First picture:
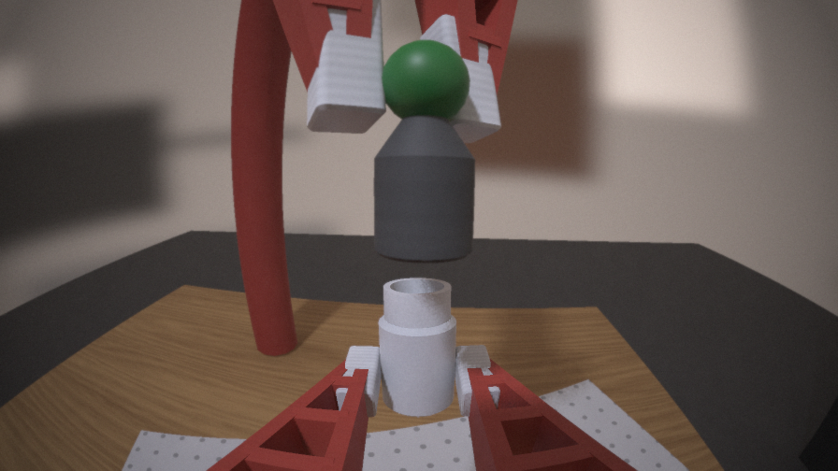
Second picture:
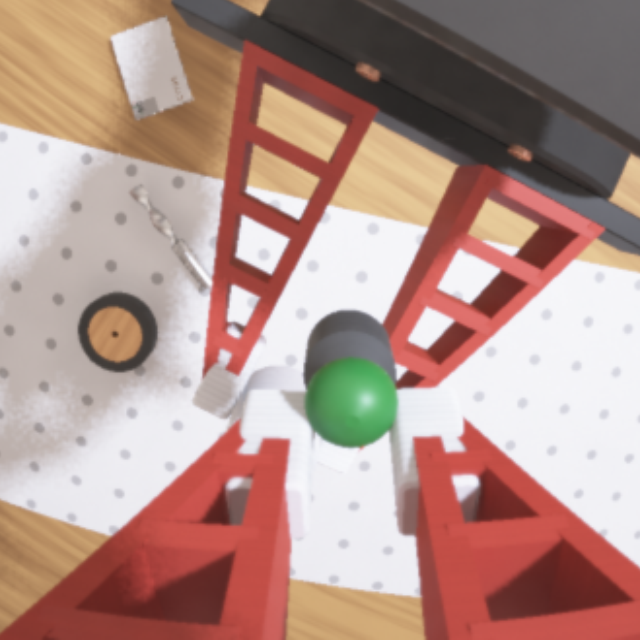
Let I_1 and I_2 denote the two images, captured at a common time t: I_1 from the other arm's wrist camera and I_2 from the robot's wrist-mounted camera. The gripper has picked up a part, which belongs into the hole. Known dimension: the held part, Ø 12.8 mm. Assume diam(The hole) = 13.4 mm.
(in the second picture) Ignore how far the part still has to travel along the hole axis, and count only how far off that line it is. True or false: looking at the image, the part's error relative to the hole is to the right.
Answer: True
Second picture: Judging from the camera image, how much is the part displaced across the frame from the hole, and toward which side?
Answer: 11 mm toward the right
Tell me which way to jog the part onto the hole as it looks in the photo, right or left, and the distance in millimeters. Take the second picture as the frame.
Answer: Left, 11 millimeters
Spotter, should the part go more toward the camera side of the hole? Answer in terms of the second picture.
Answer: No
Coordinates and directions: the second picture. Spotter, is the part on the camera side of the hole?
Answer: Yes
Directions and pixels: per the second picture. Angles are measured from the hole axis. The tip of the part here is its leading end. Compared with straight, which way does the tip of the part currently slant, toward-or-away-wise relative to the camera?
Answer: Away from the camera
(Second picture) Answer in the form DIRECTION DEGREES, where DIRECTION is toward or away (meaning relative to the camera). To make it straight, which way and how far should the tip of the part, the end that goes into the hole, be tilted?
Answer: toward 4
